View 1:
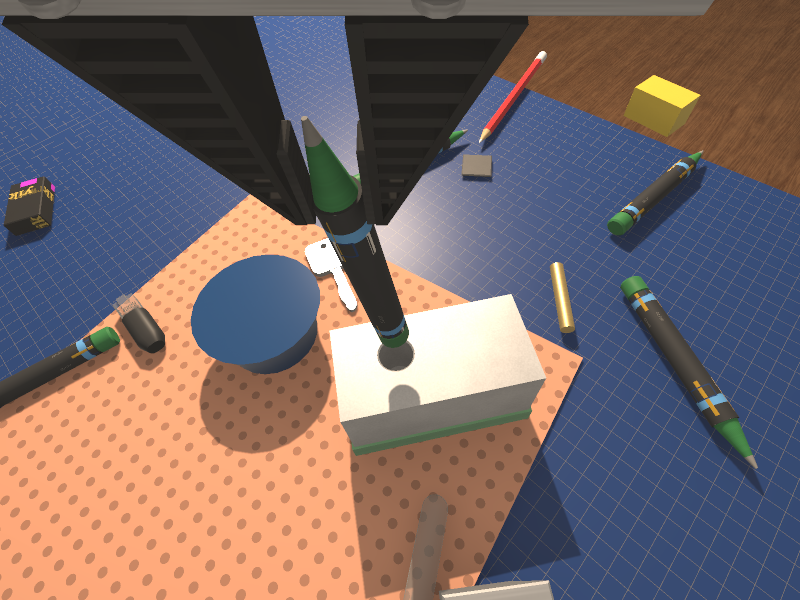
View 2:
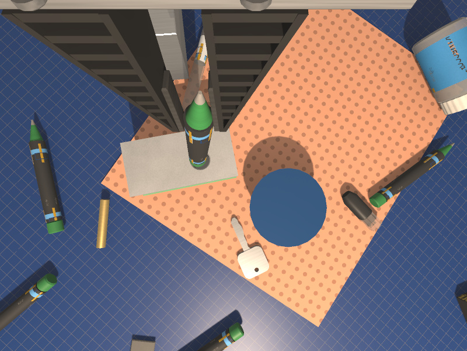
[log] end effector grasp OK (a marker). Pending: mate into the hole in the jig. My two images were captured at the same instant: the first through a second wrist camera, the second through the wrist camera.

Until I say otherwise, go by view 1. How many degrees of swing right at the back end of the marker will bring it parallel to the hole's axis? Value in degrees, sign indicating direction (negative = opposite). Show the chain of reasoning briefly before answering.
Bottom at (394, 334)
50 mm back along its center line: (366, 268)
If it were straight, that would be at (381, 252)
The difference has a component of 17.1 px left
At about 3.46 px/mm, that's 17.1 / 3.46 = 4.9 mm
Its back end leans asin(4.9 / 50) = 6° that way, so its bottom points right
Final answer: +6
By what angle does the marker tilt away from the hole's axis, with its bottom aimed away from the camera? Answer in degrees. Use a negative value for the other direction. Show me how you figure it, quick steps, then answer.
If it were straight, the marker would be seen about 29° from end-on
It's seen about 24° from end-on
Its back end leans 29 - 24 = 5° toward the camera, so its bottom points away from the camera
Final answer: +5
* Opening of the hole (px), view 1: (395, 354)
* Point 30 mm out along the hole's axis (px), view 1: (390, 317)
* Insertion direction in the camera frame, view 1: [0.06, 0.56, 0.83]
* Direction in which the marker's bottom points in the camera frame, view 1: [0.15, 0.47, 0.87]
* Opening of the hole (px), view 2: (200, 159)
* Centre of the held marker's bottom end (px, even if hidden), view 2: (197, 158)
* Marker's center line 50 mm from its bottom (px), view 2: (198, 139)
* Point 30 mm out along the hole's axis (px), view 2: (196, 155)
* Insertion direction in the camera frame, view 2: [-0.06, 0.04, 1.00]
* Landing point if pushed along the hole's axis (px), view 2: (199, 160)
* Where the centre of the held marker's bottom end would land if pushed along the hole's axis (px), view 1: (397, 352)
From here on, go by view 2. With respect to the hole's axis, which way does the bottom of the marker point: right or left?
Left
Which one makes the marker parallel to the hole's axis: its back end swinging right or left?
Left
